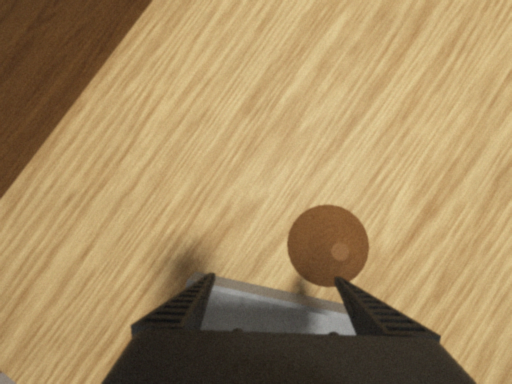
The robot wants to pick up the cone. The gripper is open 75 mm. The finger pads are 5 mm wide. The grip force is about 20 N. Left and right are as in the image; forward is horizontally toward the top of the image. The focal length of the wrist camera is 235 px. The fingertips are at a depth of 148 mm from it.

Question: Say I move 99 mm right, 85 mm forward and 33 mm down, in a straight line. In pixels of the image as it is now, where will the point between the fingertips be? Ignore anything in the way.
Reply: [396, 157]

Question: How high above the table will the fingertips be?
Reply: 30 mm

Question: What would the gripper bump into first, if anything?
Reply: Nothing

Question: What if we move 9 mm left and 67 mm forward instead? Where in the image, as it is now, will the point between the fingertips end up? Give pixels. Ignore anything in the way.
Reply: [259, 173]

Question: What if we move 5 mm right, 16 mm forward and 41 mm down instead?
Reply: [277, 243]

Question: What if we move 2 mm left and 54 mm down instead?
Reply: [268, 260]

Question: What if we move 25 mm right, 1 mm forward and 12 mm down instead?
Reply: [310, 271]
